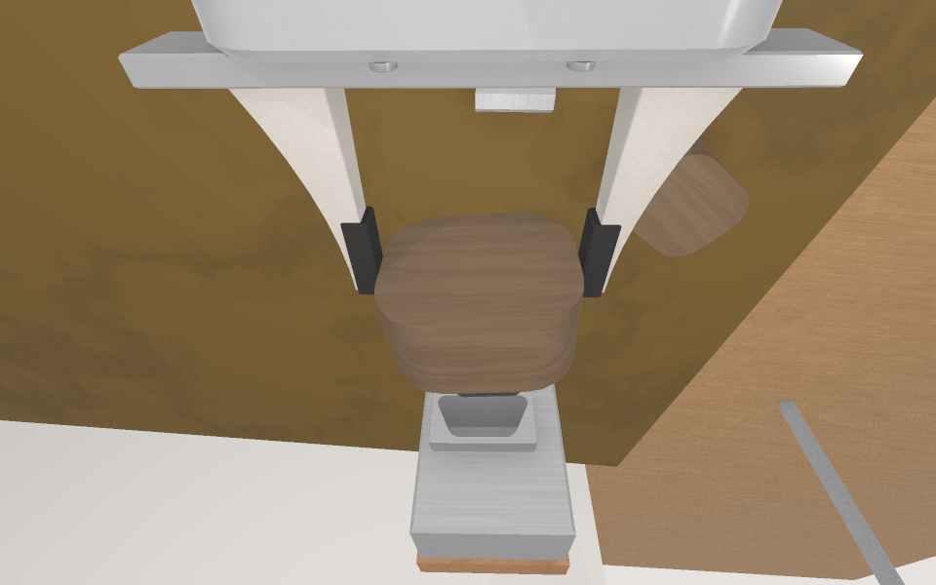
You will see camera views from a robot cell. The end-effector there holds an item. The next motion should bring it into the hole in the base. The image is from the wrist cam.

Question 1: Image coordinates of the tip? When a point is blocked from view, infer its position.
(488, 379)
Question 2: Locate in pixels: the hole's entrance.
(482, 415)
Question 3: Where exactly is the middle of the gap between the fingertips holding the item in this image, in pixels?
(479, 286)
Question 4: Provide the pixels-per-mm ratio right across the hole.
2.3
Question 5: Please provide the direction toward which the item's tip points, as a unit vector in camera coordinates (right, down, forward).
[0.09, 0.72, 0.69]
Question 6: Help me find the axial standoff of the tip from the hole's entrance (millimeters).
27.5
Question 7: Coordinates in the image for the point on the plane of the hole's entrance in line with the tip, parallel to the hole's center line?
(488, 416)
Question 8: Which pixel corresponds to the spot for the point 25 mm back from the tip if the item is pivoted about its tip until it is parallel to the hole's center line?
(487, 337)
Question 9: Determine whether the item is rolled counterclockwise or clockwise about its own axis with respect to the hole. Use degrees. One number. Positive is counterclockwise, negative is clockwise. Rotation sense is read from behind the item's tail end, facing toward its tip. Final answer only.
0
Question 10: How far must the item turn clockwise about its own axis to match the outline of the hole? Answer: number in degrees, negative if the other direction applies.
0
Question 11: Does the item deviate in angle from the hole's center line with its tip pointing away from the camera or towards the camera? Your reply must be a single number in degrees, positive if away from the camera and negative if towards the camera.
0
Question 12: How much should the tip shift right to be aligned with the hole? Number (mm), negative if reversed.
-2.7
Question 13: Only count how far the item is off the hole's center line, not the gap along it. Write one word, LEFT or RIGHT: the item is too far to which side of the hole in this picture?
RIGHT
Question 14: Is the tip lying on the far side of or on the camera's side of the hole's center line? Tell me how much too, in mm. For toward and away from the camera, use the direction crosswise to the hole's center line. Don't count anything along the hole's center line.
0.6 mm to the camera's side
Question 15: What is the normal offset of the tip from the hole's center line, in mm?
2.8
